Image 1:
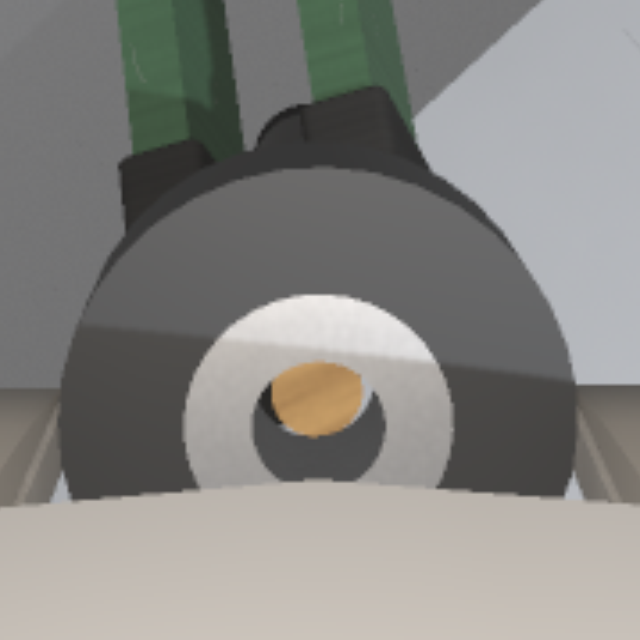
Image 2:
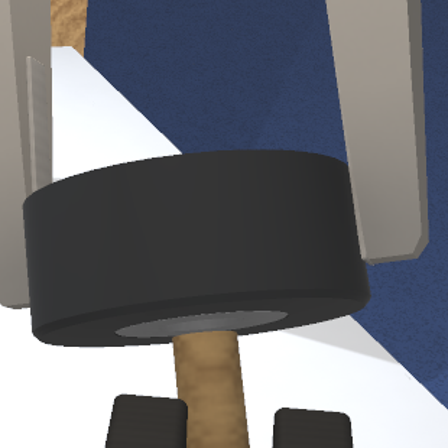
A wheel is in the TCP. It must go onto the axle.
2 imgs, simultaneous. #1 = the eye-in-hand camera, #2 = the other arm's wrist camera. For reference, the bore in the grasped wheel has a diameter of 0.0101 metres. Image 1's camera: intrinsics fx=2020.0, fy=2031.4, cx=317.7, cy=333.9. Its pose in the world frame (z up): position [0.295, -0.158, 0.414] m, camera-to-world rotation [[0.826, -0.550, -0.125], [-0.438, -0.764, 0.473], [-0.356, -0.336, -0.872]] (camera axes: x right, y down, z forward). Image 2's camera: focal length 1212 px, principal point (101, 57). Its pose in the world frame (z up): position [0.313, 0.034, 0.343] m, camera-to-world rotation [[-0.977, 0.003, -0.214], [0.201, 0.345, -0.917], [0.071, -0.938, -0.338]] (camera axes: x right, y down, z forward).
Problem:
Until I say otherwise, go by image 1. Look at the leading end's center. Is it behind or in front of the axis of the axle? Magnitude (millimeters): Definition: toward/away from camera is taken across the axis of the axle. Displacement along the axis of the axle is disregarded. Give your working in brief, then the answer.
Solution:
Image 1: leading end at (314, 377), axle at (317, 392)
Image 2: leading end at (201, 324), axle at (204, 335)
Let g be the gap along the axis, d the offset away from image 1's camera, and s the offset to the right in image 1
s ≈ -0.2 mm
In image 1 it looks -1.3 mm out along the axis: 0.26 g + 0.96 d = -1.3
In image 2 it looks 1.2 mm out along the axis: 0.99 g - 0.1 d - 0.03 s = 1.2
Solving: g = 1.0 mm, d = -1.6 mm
Final answer: 1.6 mm in front
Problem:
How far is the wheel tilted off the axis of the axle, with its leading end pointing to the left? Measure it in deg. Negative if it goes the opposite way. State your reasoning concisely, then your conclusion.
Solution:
Leading end at (314, 377)
10 mm back along its center line: (316, 408)
If it were straight, that would be at (315, 410)
The difference has a component of 1.9 px to the right
At about 12.86 px/mm, that's 1.9 / 12.86 = 0.1 mm
Its rear end leans asin(0.1 / 10) = 1° that way, so its leading end points to the left
Final answer: 1
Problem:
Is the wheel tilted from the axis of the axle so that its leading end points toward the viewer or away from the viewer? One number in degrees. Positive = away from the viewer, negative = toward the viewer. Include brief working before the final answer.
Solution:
Leading end at (314, 377)
10 mm back along its center line: (316, 408)
If it were straight, that would be at (315, 410)
The difference has a component of 1.9 px toward the viewer
At about 12.45 px/mm, that's 1.9 / 12.45 = 0.2 mm
Its rear end leans asin(0.2 / 10) = 1° that way, so its leading end points away from the viewer
Final answer: 1
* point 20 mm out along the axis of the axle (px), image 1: (319, 464)
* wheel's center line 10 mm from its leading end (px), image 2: (191, 239)
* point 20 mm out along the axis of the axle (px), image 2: (187, 168)
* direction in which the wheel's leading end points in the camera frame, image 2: [0.09, 0.94, -0.32]
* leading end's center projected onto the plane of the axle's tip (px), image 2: (202, 334)
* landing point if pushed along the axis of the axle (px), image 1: (313, 373)
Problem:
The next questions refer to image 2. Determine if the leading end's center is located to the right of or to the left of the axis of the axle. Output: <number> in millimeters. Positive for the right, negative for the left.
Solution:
-0.2
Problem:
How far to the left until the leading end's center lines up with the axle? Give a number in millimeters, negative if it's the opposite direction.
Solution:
-0.2
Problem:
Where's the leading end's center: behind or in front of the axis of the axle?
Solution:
in front
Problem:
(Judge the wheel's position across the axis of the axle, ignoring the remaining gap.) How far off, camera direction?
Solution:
1.6 mm too close to the camera.
